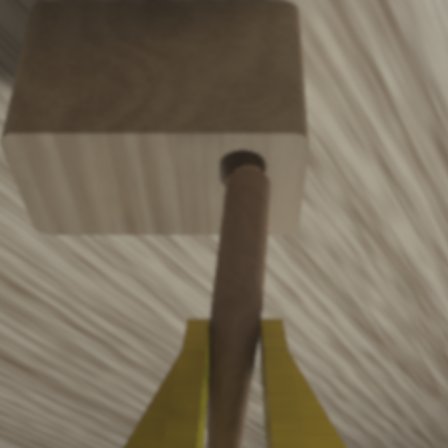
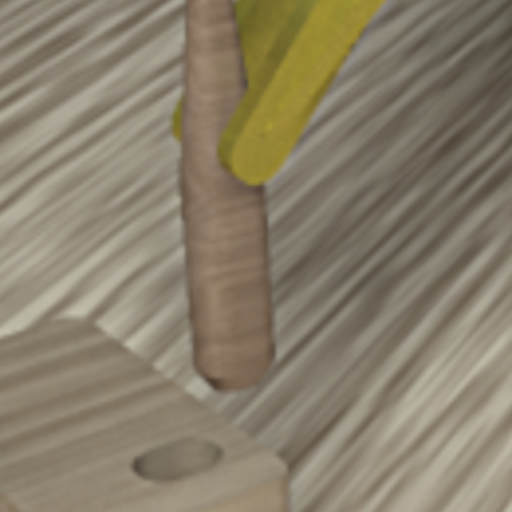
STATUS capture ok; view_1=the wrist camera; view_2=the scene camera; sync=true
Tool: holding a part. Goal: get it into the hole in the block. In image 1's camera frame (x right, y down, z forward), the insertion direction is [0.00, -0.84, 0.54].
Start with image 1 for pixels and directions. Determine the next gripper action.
Swing the part's tail end 4.8° to the right and 3.1° further from the camera, pivoting on its leading end. Shift the part 1.8 mm to the left and 12.0 mm further from the camera. Then slide it straight in.
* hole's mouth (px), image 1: (242, 171)
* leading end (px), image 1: (249, 178)
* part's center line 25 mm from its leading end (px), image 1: (241, 265)
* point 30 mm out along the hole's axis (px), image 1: (243, 270)
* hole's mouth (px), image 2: (178, 459)
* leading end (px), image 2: (236, 383)
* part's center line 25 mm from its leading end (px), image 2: (227, 251)
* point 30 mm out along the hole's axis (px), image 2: (164, 311)
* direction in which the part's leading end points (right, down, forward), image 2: [-0.02, 0.91, 0.42]
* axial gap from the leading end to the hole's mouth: 12.1 mm
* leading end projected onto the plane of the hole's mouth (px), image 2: (240, 441)
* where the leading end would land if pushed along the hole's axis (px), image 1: (249, 139)

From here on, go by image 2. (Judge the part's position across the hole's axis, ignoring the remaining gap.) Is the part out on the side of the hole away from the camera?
Yes

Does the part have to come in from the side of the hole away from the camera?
Yes

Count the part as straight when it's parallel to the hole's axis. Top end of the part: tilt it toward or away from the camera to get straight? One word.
toward

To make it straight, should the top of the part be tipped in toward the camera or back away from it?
It should be tipped 5.7 degrees in toward the camera.

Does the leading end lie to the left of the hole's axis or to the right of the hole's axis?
right
